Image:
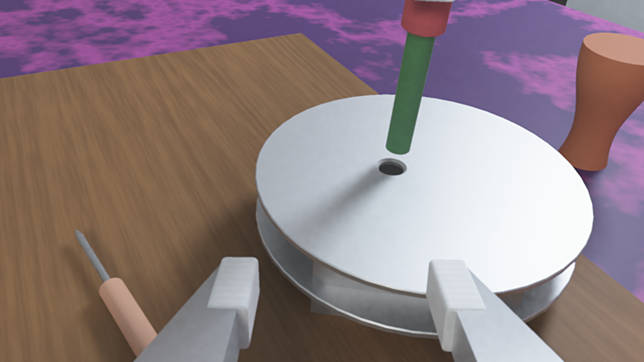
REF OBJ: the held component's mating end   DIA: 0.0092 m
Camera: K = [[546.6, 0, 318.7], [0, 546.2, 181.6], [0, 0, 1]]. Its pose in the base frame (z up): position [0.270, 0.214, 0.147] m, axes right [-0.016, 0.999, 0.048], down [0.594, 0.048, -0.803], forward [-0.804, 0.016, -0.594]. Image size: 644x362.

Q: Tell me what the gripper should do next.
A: Tilt the held component's top 2° left and 2° away from the camera, pivoting on its tip. Shift the held component 1.2 mm left and 3.8 mm toward the camera. Then push it straight in.
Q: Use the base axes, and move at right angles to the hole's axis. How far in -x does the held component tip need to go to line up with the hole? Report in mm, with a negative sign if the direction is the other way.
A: -3.5
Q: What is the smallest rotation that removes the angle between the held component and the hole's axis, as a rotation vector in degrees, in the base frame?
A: [2, -3, 0]
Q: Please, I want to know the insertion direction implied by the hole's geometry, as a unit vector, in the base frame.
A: [0.00, 0.00, -1.00]
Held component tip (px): [397, 147]
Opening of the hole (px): [391, 166]
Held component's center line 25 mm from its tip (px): [410, 88]
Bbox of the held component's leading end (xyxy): [385, 140, 409, 154]
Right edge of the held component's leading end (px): [410, 149]
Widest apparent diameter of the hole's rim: 26 px
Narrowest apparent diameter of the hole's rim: 14 px
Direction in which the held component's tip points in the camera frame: [-0.08, 0.77, 0.63]
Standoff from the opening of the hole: 6.4 mm
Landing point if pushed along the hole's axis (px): [395, 161]
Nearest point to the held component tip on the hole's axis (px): [393, 152]
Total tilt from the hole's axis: 3°
